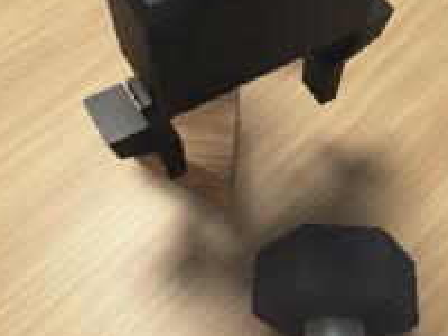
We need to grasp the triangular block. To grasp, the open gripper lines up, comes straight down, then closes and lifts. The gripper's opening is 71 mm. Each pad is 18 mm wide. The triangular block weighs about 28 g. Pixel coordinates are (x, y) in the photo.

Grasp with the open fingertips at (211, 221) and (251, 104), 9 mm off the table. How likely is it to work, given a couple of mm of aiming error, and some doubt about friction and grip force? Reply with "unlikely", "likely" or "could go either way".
likely
